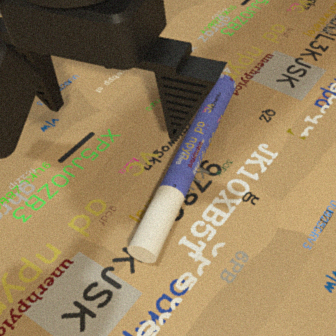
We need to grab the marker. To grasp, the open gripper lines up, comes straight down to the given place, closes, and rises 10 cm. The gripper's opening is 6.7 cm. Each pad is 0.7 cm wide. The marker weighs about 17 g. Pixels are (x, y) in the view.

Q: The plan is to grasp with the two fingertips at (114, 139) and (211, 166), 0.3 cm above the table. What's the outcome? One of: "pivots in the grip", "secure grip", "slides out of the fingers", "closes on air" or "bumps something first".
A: secure grip
